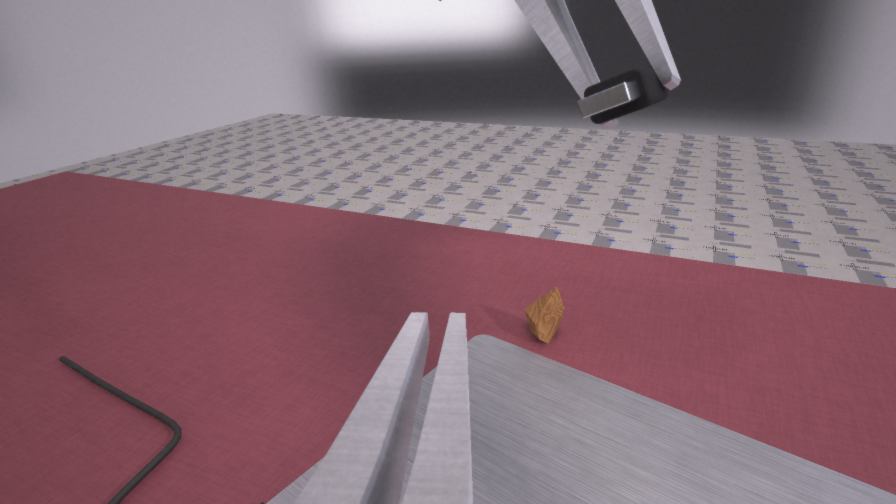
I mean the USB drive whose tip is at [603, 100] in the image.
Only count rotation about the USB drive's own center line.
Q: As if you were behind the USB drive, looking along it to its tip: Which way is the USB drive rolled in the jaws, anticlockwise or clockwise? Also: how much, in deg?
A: 14 degrees anticlockwise
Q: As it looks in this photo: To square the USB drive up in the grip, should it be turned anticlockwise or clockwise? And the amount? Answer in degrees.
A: 14 degrees anticlockwise
